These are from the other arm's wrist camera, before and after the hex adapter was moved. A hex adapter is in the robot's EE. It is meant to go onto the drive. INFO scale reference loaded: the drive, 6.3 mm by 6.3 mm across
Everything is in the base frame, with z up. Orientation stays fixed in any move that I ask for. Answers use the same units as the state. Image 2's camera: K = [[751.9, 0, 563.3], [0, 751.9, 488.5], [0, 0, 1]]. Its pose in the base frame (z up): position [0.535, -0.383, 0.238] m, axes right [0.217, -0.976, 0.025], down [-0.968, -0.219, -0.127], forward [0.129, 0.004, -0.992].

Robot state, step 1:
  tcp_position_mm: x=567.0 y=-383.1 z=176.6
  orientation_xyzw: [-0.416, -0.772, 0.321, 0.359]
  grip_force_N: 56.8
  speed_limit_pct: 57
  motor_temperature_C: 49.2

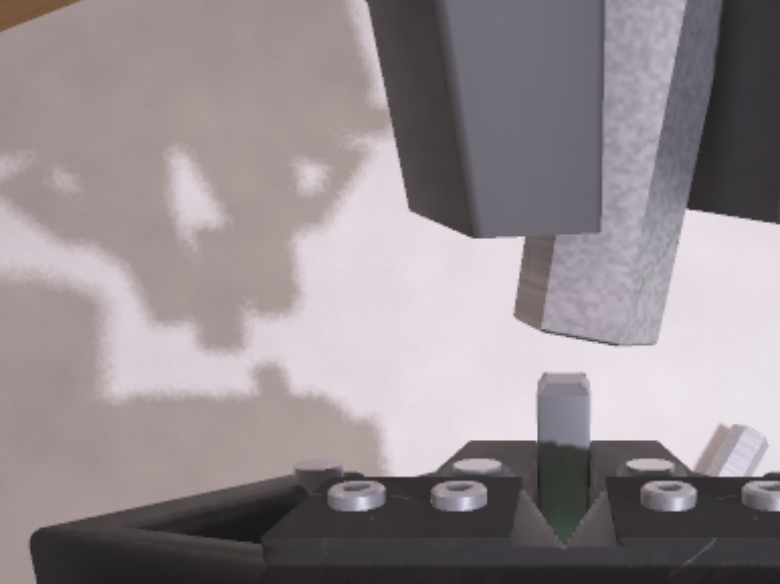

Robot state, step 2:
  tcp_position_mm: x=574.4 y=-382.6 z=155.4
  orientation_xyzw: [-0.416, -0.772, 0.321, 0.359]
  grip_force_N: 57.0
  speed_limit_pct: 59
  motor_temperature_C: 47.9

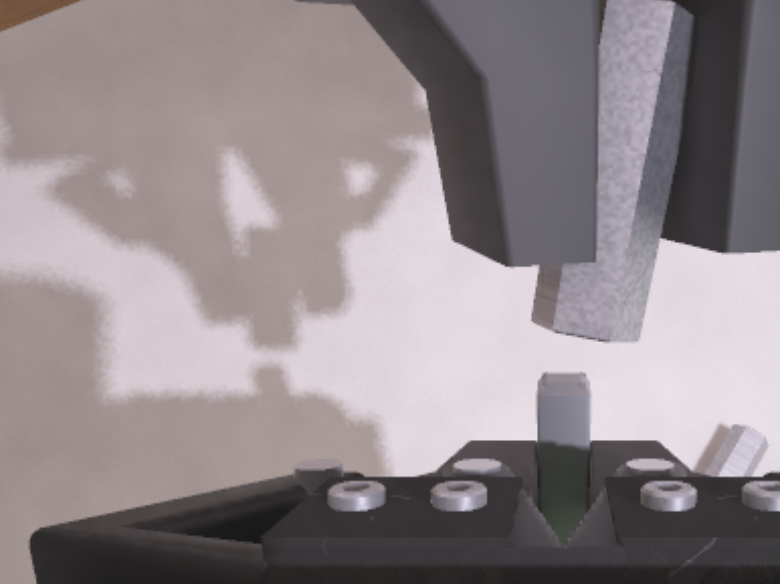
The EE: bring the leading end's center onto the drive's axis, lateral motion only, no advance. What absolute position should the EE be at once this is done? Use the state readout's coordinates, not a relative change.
x=572.7 y=-380.4 z=157.2
